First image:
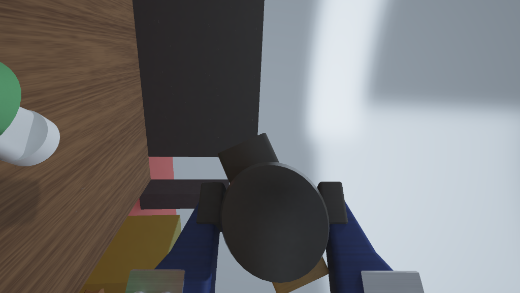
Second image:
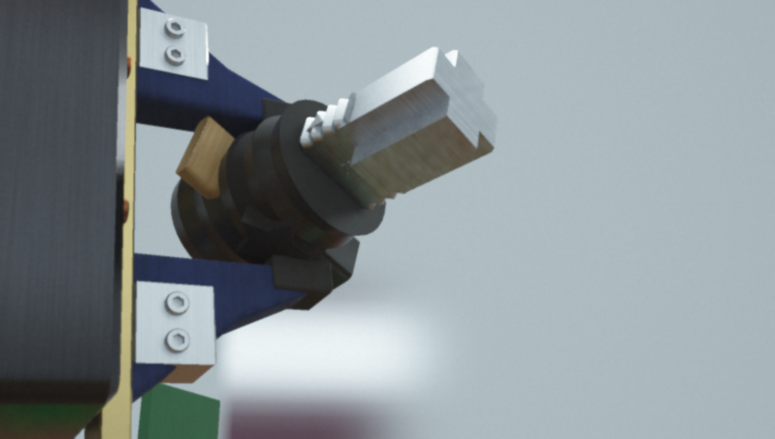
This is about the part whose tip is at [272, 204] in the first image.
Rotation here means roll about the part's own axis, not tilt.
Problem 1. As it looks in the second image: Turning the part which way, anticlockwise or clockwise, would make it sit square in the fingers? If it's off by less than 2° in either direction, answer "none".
anticlockwise
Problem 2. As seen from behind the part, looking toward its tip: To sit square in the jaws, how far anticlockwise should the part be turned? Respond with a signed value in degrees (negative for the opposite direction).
-24
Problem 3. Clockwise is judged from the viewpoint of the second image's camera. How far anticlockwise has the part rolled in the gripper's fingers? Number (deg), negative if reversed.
-24
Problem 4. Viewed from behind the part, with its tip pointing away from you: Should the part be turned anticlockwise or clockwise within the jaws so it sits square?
clockwise
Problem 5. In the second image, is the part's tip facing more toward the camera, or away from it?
toward
